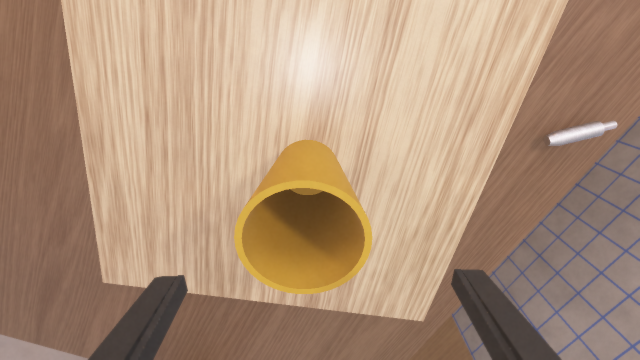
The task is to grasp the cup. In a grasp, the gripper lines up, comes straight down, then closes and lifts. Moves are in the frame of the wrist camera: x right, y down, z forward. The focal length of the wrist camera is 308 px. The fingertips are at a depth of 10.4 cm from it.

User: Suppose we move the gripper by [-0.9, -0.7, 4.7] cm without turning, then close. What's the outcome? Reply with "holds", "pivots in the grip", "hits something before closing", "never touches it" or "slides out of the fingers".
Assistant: holds

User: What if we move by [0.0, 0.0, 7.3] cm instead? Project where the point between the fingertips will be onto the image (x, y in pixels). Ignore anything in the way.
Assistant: [319, 238]

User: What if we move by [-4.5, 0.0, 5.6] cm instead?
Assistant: [234, 244]
